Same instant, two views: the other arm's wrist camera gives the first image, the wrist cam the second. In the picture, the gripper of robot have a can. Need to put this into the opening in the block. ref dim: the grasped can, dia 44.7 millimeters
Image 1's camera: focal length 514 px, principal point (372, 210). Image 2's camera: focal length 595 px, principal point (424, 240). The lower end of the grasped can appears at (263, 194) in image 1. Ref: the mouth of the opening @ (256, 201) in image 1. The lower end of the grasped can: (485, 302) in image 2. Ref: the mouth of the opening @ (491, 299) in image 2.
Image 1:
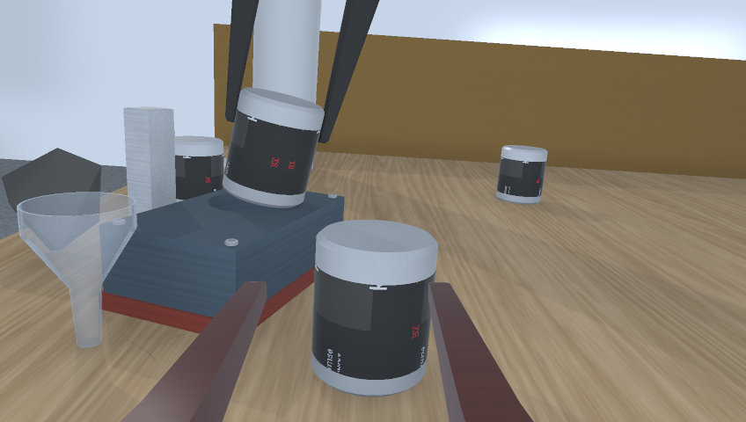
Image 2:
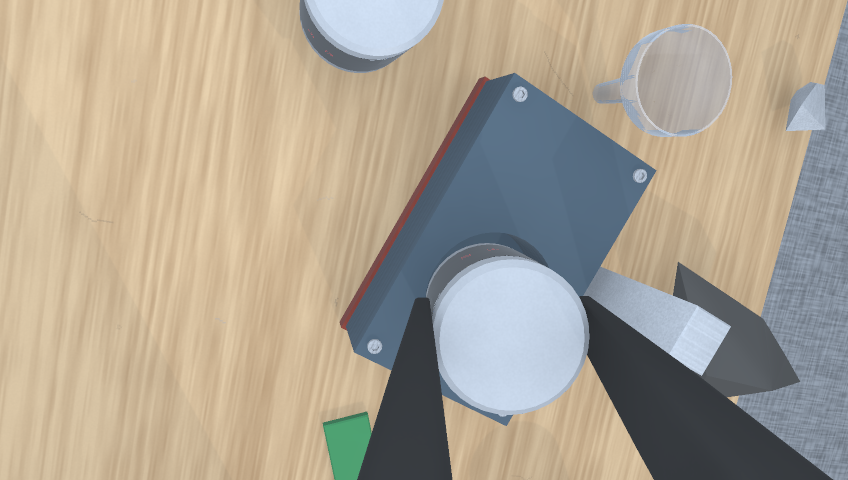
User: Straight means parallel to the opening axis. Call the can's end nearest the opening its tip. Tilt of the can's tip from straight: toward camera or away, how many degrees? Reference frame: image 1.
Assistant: Away, 5°

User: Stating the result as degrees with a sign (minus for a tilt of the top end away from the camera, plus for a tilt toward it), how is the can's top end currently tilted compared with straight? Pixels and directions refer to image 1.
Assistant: +5°

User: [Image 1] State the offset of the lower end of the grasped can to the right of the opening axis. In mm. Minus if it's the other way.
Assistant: 3.7

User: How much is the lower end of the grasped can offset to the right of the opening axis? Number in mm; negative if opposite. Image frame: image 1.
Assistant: 3.7

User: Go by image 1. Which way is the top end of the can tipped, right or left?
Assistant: It's tipped right.

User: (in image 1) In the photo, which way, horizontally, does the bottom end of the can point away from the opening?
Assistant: Left
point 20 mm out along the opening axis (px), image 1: (256, 165)
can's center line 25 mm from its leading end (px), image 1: (272, 150)
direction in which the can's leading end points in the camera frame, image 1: [-0.26, 0.93, 0.27]
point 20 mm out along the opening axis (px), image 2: (510, 314)
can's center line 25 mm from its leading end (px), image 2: (496, 317)
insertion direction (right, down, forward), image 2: [-0.22, -0.16, 0.96]
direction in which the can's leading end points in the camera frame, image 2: [-0.04, -0.09, 1.00]
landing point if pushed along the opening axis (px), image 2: (481, 299)
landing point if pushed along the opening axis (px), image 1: (263, 201)
